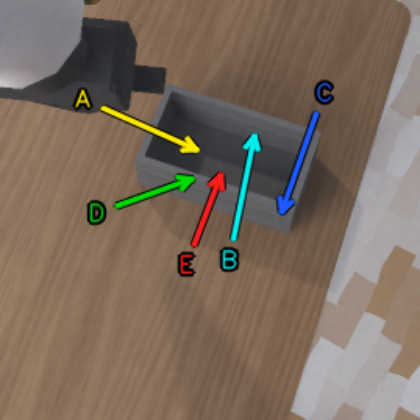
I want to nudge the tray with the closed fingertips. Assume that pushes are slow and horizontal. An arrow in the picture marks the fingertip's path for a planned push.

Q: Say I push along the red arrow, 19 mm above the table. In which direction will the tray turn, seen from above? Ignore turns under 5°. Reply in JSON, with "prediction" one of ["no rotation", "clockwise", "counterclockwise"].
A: {"prediction": "no rotation"}
